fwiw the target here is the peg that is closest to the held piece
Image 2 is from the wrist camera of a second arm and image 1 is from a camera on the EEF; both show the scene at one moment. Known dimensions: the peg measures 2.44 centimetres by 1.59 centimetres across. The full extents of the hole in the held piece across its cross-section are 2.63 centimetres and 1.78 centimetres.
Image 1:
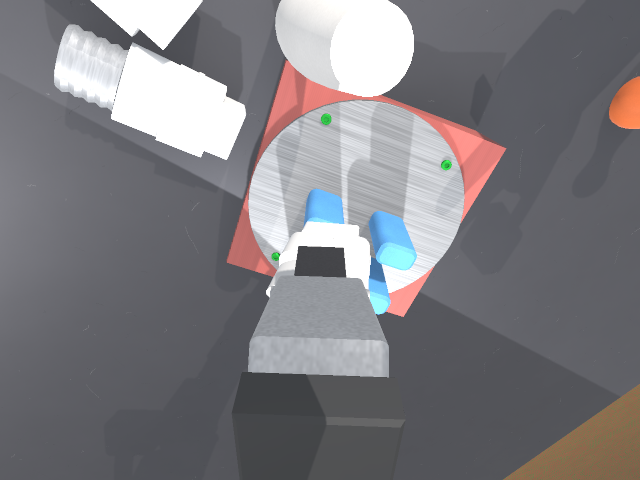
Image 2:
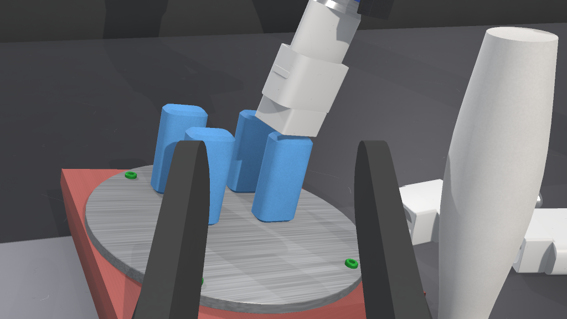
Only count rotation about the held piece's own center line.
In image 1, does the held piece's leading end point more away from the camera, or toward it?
away
